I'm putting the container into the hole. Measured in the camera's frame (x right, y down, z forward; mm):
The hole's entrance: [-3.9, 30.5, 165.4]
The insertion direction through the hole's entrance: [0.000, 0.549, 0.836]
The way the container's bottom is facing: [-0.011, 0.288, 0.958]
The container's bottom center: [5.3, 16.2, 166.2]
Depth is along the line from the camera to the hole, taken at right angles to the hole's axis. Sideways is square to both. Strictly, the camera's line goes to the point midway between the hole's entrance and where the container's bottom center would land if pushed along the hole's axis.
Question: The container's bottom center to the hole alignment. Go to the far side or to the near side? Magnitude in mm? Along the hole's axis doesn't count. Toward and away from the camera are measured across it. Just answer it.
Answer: Near side, 12.5 mm
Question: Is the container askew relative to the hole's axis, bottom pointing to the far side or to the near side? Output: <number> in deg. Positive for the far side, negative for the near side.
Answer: 17
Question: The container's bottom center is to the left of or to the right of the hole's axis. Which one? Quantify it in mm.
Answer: Right, 9.1 mm
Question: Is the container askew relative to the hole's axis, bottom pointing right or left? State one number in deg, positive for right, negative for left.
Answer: -1
